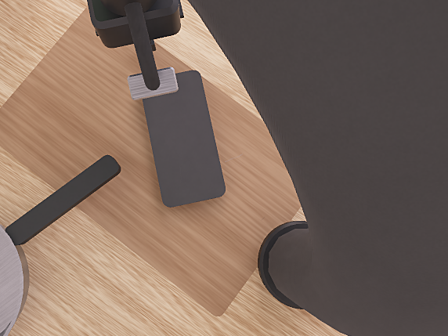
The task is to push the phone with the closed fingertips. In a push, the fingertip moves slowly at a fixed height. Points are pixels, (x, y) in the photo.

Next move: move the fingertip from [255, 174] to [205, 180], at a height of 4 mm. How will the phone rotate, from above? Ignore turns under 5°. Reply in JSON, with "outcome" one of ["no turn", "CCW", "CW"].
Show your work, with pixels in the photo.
In the photo, it goes mostly left.
The center of mass is at [182, 137].
The push's line passes below the center of mass.
Pushing left, below the center of mass, turns it clockwise.
Answer: {"outcome": "CW"}
